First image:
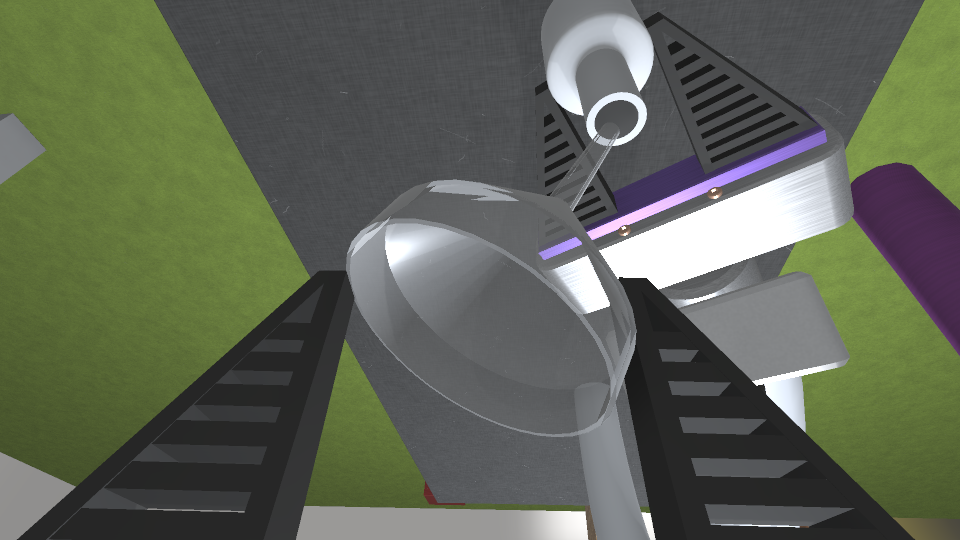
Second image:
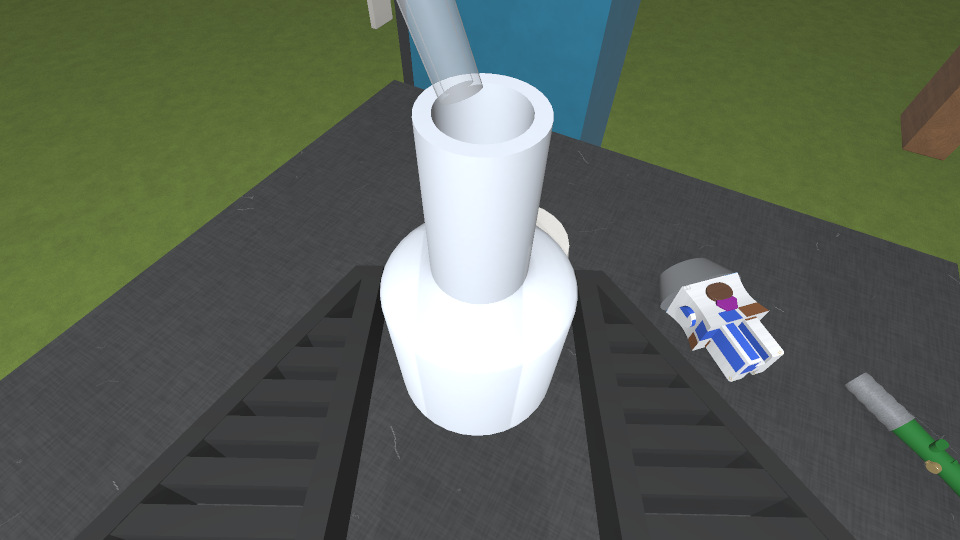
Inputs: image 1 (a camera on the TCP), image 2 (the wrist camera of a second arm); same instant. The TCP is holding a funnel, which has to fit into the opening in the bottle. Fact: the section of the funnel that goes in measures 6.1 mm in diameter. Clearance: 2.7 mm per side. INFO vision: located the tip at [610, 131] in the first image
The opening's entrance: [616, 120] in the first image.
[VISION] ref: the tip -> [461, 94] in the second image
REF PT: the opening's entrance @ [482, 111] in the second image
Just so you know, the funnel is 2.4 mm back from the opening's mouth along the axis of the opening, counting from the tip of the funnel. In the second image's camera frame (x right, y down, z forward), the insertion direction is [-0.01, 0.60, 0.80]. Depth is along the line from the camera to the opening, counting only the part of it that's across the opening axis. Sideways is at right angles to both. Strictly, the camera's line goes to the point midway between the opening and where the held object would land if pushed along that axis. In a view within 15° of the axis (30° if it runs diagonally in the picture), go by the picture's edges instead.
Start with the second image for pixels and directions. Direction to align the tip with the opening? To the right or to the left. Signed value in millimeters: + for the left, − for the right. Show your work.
Tip at [461, 94], opening at [482, 111]
Gap along the axis ≈ 2.4 mm
Pushed straight in, it lands at [461, 114]
Its miss has a component of 21.0 px to the left
Scale that way ≈ 9.04 px/mm
Offset = 21.0 / 9.04 = 2.3 mm
Answer: -2.3

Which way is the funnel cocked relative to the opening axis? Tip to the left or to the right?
right

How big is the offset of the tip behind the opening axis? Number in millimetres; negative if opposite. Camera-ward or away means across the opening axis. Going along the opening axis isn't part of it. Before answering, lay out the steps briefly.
The second image: tip at [461, 94], opening at [482, 111]
The first image: tip at [610, 131], opening at [616, 120]
Let g be the gap along the axis, d the offset away from the second image's camera, and s the offset to the right in the second image
s ≈ -2.3 mm
In the second image it looks 1.6 mm out along the axis: 0.83 g + 0.56 d + 0.01 s = 1.6
In the first image it looks 2.0 mm out along the axis: 0.53 g - 0.84 d - 0.12 s = 2.0
Solving: g = 2.3 mm, d = -0.6 mm
Answer: -0.6

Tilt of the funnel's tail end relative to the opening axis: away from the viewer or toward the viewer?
away

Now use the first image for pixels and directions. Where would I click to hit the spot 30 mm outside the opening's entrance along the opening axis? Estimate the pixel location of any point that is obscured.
[638, 189]

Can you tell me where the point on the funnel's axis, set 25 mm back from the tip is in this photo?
[578, 178]

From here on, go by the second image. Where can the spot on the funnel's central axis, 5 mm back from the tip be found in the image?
[443, 45]

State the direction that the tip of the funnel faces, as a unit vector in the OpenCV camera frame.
[0.34, 0.76, 0.56]

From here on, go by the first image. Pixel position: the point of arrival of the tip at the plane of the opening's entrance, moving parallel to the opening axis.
[609, 126]

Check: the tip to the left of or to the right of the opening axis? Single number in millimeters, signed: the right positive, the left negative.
-2.2

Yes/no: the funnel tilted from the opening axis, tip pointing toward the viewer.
no

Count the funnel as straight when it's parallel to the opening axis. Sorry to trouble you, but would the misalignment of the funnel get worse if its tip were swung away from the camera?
Yes
